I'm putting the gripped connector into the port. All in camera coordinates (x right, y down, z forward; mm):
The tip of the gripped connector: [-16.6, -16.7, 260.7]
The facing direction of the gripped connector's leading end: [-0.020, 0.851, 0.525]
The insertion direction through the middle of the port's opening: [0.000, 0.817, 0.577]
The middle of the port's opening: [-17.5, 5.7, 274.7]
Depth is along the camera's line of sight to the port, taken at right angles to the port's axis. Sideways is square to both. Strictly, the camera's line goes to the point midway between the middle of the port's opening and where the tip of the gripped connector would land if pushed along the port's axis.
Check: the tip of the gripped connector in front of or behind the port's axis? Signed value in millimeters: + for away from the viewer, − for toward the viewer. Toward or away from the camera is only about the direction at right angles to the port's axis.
1.4
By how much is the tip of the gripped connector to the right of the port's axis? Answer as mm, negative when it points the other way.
1.0
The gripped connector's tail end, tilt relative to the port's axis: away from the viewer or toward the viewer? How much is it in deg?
Away, 3°
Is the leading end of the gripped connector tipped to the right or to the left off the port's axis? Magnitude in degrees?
Left, 1°
